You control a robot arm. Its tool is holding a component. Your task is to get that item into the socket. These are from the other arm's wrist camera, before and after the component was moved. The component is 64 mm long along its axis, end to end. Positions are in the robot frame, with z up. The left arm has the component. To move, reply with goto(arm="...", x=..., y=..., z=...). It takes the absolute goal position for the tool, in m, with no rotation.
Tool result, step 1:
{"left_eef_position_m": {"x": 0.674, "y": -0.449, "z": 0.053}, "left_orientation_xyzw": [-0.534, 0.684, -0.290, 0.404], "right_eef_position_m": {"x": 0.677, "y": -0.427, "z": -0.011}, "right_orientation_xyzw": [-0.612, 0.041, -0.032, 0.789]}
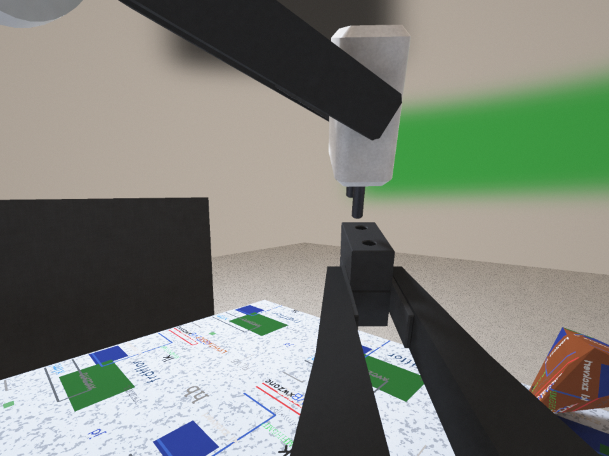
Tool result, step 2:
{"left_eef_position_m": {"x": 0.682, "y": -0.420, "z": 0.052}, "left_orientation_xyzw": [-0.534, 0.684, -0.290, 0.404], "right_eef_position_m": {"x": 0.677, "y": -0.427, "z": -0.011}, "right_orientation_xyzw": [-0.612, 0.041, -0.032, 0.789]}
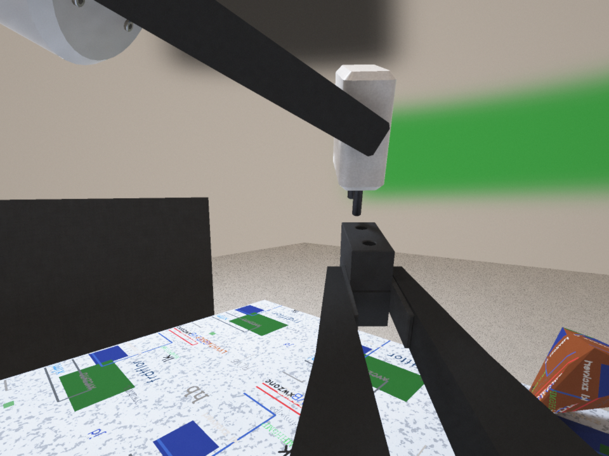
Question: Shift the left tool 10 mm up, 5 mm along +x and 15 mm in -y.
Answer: goto(arm="left", x=0.687, y=-0.435, z=0.062)
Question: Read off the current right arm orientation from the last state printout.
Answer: [-0.612, 0.041, -0.032, 0.789]
